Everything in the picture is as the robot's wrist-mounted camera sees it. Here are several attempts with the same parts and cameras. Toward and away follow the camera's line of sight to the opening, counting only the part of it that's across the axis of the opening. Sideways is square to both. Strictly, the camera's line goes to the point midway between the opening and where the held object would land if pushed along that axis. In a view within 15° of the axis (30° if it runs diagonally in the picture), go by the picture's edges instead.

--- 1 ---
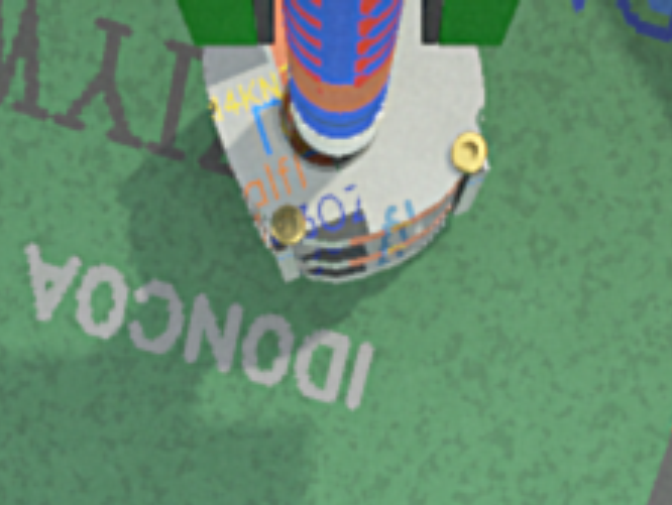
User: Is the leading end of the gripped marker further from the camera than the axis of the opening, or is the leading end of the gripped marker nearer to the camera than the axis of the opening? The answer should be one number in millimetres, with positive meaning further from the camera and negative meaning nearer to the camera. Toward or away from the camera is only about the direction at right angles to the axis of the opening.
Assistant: 0.6
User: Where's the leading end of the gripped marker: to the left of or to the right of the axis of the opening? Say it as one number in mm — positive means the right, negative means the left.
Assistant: 1.8
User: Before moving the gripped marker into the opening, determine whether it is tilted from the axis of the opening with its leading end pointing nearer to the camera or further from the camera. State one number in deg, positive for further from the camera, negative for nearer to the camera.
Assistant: 2
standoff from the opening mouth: 0.4 mm

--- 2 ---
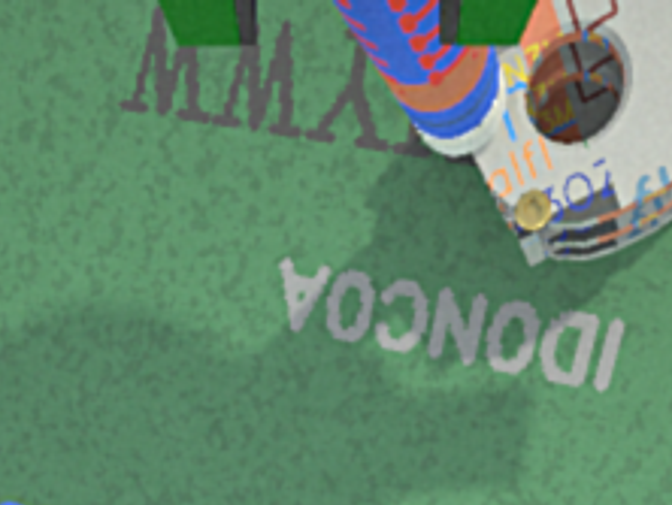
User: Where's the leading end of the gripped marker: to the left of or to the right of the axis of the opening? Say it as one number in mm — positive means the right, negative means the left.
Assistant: -16.1
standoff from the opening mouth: 1.9 mm

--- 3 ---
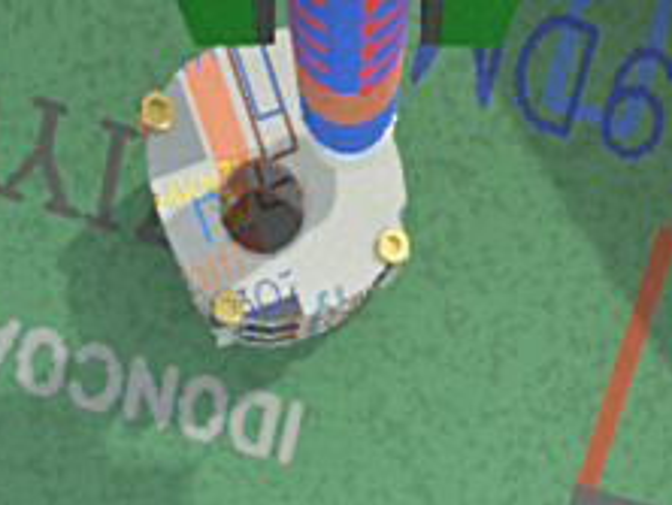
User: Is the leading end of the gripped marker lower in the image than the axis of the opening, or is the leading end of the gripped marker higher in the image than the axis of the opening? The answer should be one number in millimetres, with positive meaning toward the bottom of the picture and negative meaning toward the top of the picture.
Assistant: -8.9
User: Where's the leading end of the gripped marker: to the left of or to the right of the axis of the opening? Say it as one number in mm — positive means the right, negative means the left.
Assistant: 13.3
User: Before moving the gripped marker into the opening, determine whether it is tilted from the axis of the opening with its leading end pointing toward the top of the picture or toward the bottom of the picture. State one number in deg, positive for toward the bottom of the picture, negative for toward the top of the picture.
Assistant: 0
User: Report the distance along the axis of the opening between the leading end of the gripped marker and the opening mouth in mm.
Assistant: Can't tell exactly when looking along the axis: probably 9 to 27 mm. A side view would settle it.

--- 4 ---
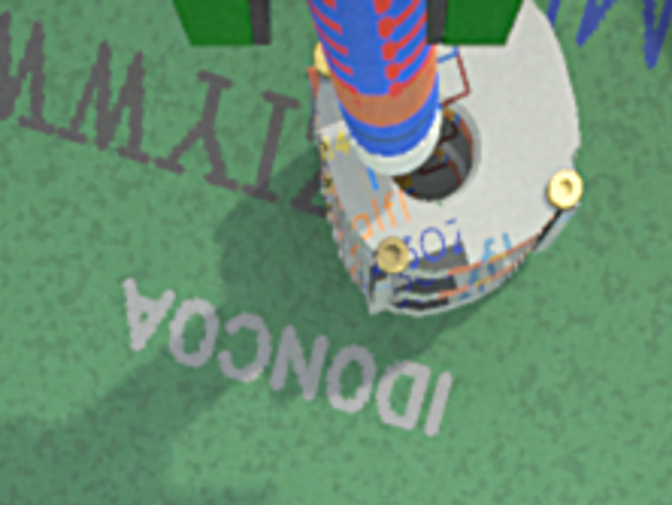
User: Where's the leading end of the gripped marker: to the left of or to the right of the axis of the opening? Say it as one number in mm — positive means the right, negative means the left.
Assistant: -6.3
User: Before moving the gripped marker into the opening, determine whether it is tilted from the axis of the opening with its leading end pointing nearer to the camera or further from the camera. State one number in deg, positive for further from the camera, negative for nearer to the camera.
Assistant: 4
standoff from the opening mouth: 9.4 mm

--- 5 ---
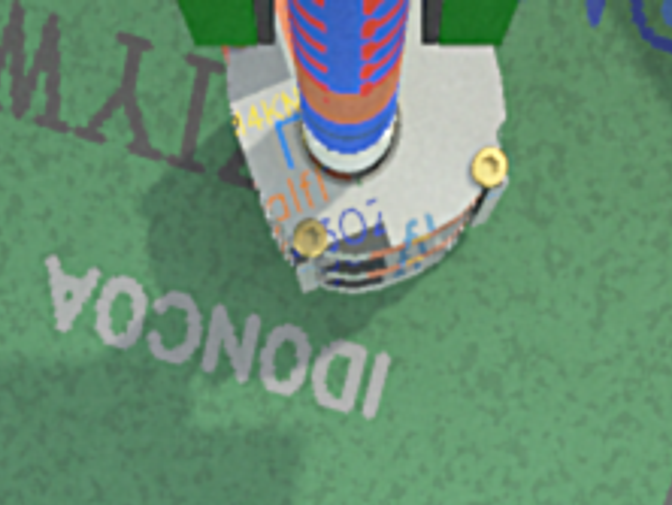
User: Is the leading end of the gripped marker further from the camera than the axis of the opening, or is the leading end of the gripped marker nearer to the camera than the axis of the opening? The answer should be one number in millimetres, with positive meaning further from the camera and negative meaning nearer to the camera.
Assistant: 0.0
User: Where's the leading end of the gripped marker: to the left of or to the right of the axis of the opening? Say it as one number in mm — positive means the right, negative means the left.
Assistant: 0.0
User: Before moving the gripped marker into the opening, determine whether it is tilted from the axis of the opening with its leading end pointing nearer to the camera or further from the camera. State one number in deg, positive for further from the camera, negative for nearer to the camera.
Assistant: 0
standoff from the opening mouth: 1.6 mm

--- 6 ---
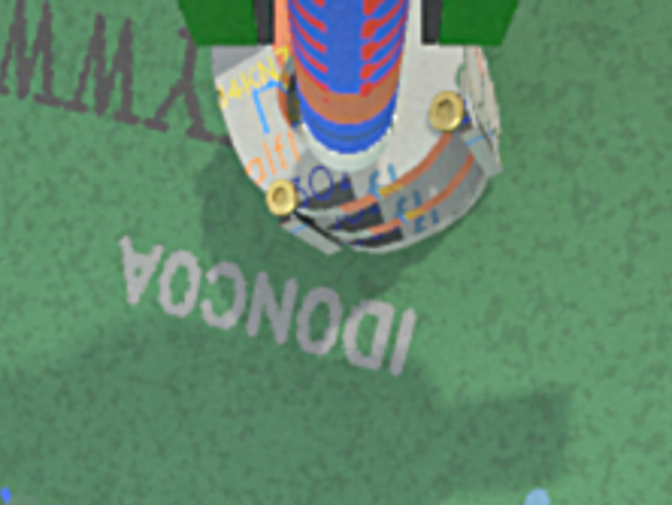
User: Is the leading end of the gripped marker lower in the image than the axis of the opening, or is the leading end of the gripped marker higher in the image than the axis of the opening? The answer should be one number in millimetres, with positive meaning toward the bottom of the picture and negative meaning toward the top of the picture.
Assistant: 8.7
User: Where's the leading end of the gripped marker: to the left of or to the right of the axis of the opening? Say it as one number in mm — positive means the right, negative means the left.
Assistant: 8.7
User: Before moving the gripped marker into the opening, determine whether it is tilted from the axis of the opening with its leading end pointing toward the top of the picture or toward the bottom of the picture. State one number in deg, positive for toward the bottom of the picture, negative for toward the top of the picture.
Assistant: 0
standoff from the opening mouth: 9.8 mm

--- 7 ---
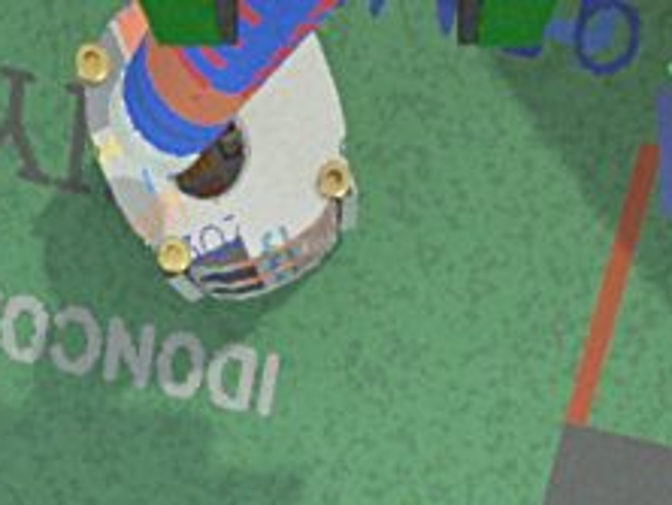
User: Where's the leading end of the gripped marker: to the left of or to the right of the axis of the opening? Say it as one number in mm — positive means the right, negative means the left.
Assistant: -4.4
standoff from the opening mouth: 19.2 mm

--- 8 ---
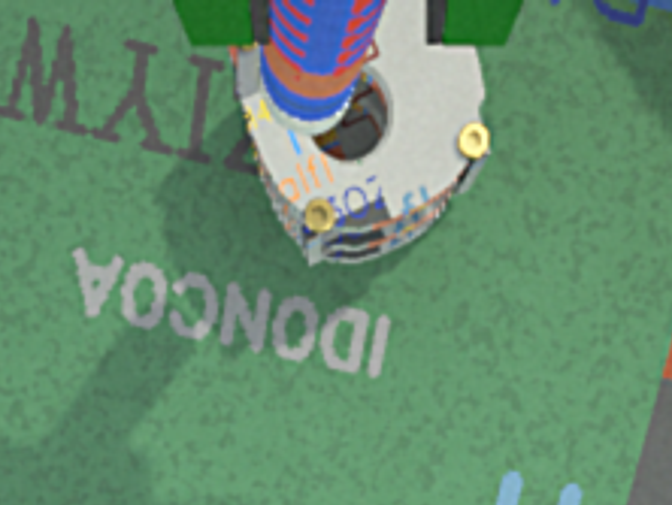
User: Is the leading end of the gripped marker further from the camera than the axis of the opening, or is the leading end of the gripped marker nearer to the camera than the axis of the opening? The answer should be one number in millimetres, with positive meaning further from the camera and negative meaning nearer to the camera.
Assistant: -3.4
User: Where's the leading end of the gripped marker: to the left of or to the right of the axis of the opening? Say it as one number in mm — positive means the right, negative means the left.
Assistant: -6.8
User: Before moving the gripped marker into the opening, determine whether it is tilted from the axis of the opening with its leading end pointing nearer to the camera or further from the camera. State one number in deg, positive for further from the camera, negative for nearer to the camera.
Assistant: 4
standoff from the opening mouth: 24.3 mm
